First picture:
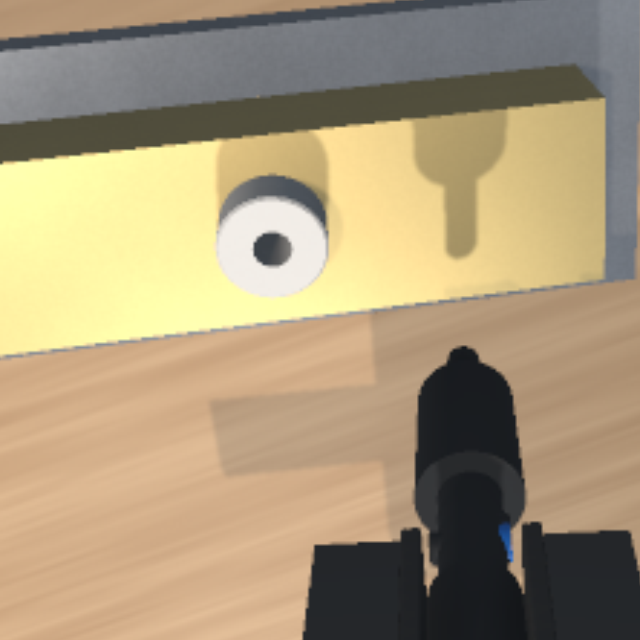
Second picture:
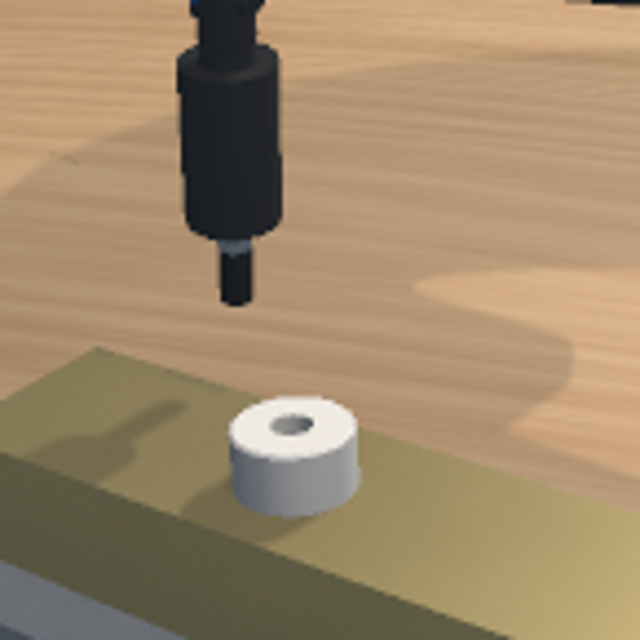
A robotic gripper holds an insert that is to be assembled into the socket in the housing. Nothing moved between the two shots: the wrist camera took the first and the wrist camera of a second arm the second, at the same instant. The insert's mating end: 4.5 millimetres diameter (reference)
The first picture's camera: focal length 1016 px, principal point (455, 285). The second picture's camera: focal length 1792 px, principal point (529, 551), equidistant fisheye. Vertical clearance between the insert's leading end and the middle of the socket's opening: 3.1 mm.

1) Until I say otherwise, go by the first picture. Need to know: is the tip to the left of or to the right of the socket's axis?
right
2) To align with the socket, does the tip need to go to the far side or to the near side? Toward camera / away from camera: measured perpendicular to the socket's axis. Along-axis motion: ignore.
near side
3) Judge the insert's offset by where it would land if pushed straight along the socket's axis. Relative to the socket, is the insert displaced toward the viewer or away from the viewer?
Away from the viewer
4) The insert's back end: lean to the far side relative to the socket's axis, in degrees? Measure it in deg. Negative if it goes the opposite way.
-6
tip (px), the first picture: (463, 359)
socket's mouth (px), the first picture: (272, 249)
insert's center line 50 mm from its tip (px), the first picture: (475, 602)
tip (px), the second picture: (237, 298)
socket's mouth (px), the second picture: (291, 424)
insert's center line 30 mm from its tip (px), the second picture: (228, 86)
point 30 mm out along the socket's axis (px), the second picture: (275, 176)
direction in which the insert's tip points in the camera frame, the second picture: [-0.05, 0.76, 0.65]
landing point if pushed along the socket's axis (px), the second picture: (239, 320)
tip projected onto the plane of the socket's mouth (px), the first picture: (460, 348)
